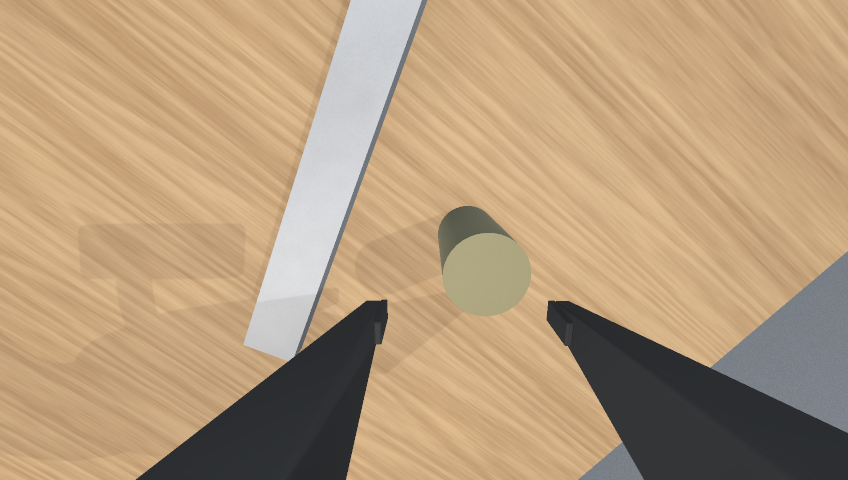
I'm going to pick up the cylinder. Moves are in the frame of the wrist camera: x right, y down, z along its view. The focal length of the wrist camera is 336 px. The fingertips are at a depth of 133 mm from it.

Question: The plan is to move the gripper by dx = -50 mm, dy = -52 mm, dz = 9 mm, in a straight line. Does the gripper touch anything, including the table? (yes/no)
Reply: yes

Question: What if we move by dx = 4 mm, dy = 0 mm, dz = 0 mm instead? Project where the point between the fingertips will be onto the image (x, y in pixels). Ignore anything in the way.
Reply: [477, 309]

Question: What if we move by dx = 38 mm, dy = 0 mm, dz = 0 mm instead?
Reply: [564, 309]

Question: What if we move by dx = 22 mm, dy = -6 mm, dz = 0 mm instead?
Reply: [521, 293]

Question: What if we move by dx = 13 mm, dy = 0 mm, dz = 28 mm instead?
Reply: [487, 297]

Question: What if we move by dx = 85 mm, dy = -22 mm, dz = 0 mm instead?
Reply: [680, 254]

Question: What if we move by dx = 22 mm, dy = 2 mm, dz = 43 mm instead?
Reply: [497, 295]

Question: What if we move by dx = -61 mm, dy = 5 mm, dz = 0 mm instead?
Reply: [314, 322]
